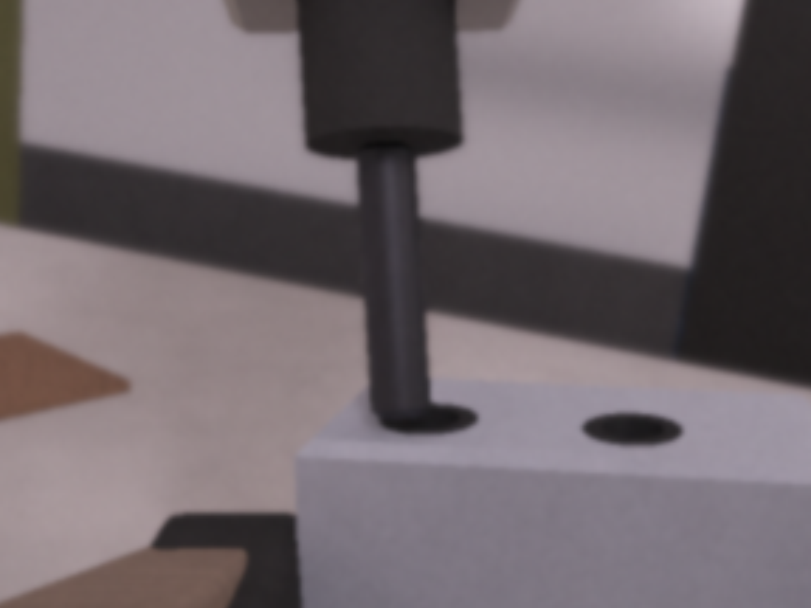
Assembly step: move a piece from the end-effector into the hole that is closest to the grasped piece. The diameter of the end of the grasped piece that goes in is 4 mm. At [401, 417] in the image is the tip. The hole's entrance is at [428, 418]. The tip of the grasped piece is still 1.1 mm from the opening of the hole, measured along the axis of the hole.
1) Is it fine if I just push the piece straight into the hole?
No. Tilt the piece's rear end 2° right and 16° to the near side, pivoting on its tip. Move the piece 0.0018 m right and 0.0029 m to the far side. Then push it straight in.
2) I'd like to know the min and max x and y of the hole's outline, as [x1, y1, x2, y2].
[397, 409, 460, 429]
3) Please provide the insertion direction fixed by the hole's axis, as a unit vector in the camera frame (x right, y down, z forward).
[-0.01, 0.98, 0.22]
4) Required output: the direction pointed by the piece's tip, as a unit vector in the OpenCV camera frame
[0.07, 1.00, -0.06]
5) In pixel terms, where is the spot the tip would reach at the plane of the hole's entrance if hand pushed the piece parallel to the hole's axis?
[402, 433]
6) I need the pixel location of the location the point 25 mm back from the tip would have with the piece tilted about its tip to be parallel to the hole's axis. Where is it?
[393, 20]
